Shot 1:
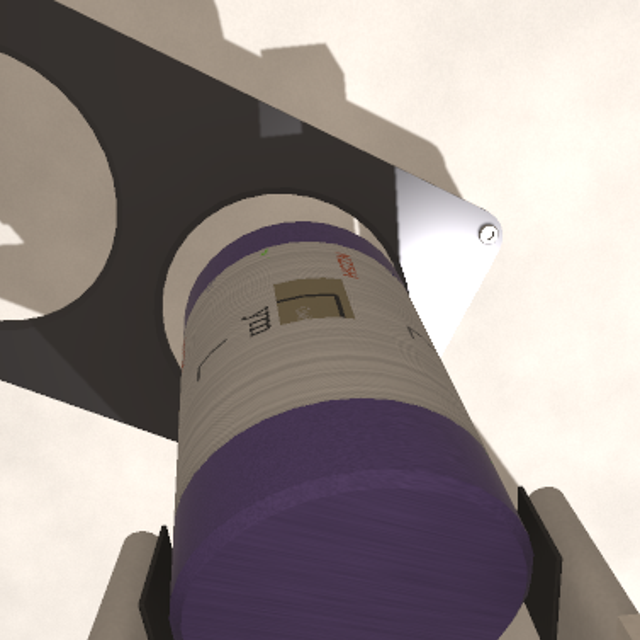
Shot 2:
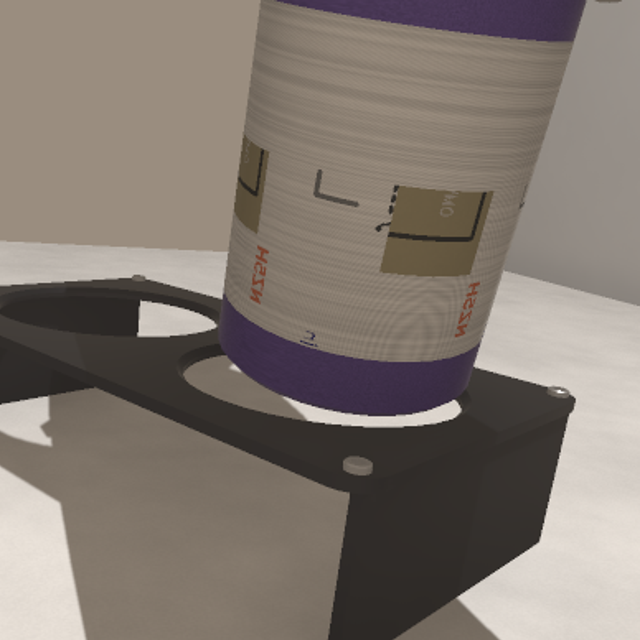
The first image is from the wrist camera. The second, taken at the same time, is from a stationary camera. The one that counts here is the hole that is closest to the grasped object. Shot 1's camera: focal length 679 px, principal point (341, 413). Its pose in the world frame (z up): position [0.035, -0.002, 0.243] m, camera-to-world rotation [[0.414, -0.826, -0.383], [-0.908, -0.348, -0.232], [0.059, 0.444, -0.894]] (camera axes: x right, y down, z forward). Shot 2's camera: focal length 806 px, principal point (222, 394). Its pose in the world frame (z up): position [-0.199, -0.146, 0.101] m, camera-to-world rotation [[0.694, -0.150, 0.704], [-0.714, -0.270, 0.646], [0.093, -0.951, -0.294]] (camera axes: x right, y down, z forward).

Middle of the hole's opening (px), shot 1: (284, 320)
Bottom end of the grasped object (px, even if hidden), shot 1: (298, 326)
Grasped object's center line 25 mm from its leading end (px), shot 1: (308, 373)
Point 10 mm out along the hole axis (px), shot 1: (283, 331)
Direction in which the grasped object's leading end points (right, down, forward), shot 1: [-0.16, -0.60, 0.78]
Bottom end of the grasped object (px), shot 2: (341, 354)
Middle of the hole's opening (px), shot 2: (321, 376)
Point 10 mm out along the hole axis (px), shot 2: (326, 340)
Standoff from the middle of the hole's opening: 6.8 mm
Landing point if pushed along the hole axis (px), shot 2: (337, 379)
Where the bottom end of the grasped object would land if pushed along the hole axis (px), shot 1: (298, 319)
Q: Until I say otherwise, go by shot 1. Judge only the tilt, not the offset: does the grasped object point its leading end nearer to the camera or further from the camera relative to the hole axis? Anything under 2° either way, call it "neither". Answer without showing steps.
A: Nearer
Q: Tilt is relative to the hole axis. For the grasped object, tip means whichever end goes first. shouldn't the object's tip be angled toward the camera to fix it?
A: no
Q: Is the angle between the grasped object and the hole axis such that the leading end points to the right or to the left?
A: Left
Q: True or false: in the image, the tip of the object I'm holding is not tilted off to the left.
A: False
